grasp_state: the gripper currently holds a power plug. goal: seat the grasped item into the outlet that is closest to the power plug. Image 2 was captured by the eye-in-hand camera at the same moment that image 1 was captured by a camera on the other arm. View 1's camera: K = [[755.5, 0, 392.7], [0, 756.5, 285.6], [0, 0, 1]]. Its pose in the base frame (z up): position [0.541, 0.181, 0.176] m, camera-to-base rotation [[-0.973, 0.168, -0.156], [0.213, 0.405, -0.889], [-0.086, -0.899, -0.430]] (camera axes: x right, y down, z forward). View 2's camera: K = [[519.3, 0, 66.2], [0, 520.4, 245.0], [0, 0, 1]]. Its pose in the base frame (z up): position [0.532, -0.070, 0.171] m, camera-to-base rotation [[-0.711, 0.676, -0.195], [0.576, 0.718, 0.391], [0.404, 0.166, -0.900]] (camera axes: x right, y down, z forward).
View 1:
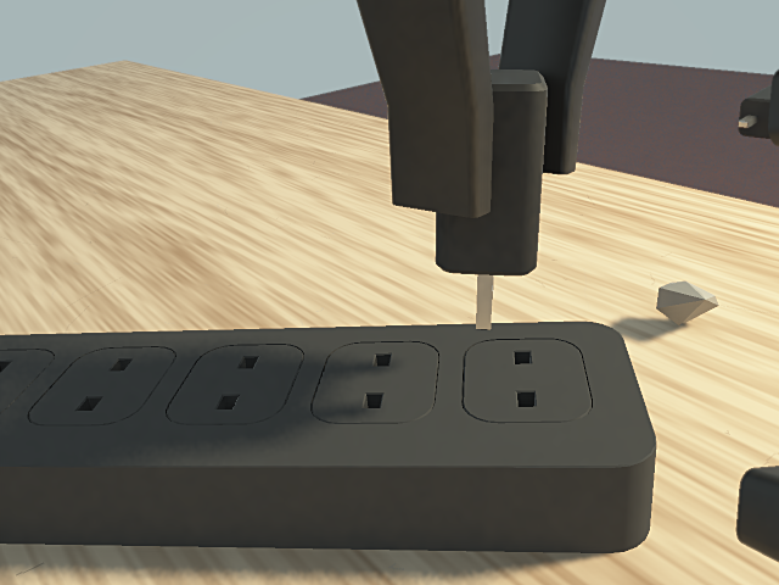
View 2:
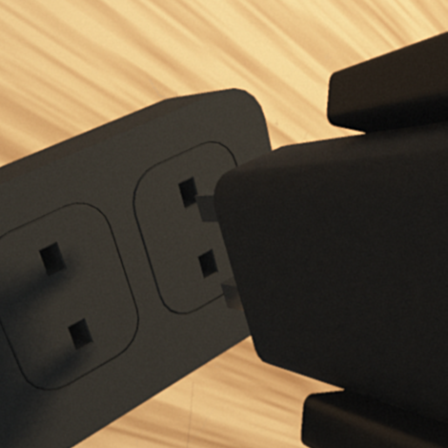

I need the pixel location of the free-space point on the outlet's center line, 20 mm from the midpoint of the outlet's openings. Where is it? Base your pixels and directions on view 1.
(523, 316)

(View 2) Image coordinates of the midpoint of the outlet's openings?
(198, 229)

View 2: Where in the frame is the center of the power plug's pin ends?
(216, 249)

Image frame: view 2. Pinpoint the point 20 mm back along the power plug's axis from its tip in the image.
(284, 255)

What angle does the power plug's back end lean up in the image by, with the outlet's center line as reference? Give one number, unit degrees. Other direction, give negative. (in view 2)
6.6

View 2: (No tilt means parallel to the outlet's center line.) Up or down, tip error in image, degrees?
Down 6.6°

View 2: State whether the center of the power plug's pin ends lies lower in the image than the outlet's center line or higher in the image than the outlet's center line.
Lower

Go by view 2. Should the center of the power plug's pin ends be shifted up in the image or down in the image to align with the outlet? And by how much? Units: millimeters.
3.9 mm up

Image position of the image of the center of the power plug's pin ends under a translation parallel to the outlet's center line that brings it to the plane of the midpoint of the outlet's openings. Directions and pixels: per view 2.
(165, 236)

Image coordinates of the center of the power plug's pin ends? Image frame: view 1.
(485, 310)

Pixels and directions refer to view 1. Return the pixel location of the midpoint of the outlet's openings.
(524, 376)

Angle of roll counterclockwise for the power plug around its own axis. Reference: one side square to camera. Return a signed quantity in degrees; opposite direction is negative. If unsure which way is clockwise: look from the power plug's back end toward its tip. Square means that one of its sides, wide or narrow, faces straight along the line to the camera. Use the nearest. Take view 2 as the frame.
27.0

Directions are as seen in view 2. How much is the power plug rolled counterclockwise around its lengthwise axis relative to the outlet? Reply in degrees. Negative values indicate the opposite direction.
-2.1

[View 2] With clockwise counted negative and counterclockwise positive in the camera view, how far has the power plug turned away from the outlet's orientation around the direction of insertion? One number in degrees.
-2.1°

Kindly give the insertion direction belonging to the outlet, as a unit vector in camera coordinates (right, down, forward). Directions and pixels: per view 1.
[0.09, 0.90, 0.43]

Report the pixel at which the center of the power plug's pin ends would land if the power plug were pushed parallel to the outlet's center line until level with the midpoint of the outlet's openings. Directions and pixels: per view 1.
(487, 372)

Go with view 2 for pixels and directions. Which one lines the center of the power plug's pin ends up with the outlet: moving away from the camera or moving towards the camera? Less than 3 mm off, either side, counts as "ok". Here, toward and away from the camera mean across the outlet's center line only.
Away

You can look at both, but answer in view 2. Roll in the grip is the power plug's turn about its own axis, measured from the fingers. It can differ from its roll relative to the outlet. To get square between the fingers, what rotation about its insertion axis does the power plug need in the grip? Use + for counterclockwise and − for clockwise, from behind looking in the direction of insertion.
-25.6°

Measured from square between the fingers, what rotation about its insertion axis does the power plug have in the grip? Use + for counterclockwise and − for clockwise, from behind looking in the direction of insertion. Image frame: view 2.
25.6°
